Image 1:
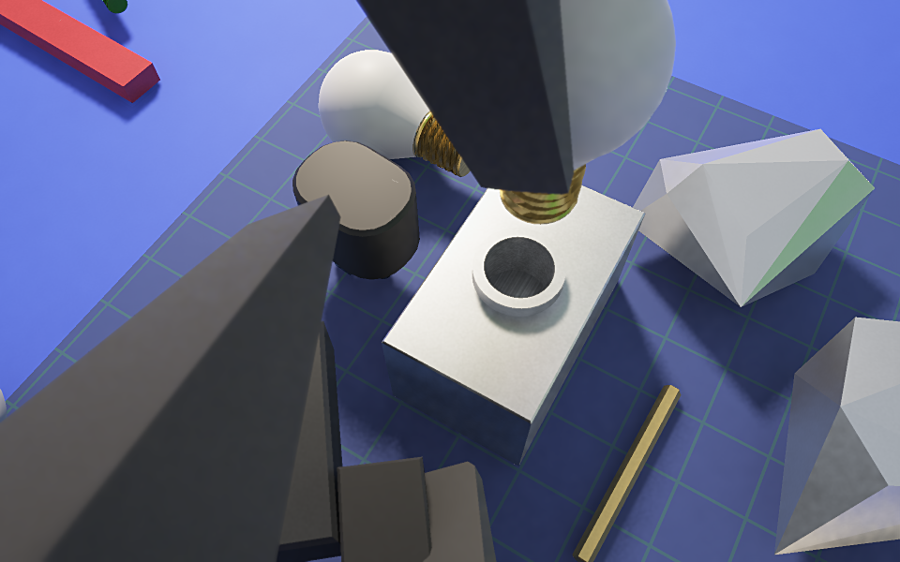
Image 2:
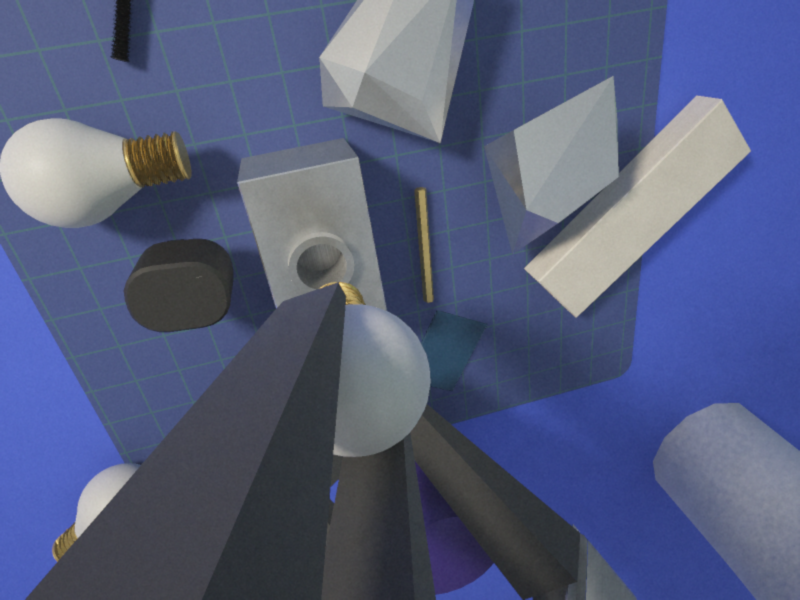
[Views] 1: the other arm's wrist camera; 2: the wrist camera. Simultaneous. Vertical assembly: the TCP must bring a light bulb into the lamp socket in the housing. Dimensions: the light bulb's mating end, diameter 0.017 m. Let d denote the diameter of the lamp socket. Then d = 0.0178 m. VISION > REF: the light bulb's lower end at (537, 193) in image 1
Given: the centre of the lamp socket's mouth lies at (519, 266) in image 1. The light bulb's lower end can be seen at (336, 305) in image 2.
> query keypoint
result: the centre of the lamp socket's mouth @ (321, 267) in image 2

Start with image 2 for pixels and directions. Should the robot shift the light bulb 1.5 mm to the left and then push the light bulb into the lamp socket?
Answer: Yes. It's already straight, so go ahead.
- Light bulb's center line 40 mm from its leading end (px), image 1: (563, 45)
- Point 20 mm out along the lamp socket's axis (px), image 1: (526, 221)
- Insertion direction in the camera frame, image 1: [0.01, 0.49, 0.87]
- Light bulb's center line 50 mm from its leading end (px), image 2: (364, 410)
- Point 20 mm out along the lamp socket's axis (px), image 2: (327, 291)
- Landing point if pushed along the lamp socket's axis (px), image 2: (325, 265)
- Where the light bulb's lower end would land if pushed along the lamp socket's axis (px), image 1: (525, 268)
